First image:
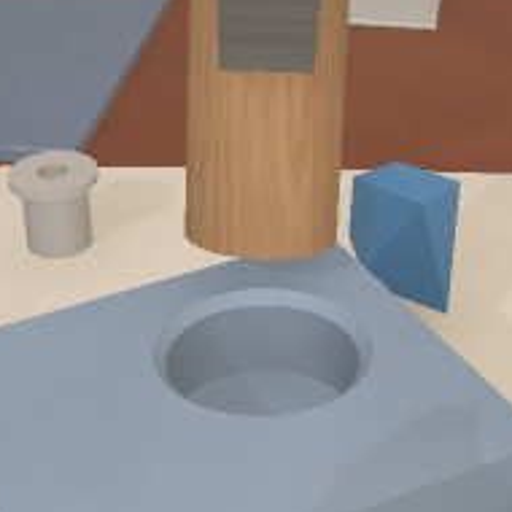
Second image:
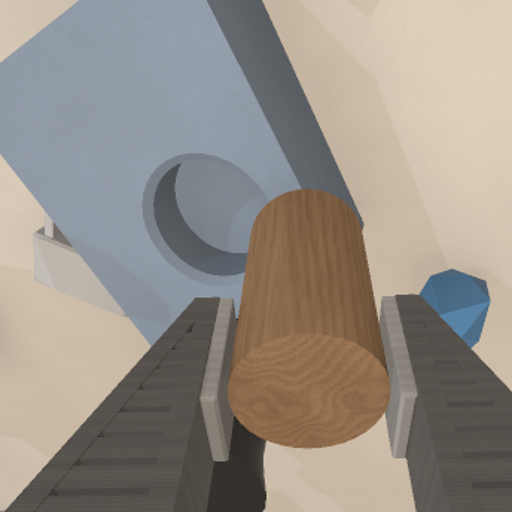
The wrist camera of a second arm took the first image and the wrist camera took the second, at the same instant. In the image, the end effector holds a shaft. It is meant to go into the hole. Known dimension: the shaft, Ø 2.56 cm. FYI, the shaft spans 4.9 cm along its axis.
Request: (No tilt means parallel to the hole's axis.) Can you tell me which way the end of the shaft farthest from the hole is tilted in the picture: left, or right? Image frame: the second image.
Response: Right
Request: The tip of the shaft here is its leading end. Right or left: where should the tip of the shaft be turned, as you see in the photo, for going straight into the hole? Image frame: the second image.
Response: right
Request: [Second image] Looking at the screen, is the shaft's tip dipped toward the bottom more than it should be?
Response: No
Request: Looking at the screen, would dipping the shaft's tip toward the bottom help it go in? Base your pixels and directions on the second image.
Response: Yes
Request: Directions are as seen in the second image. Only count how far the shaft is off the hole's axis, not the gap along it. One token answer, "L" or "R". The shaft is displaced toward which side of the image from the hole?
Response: R
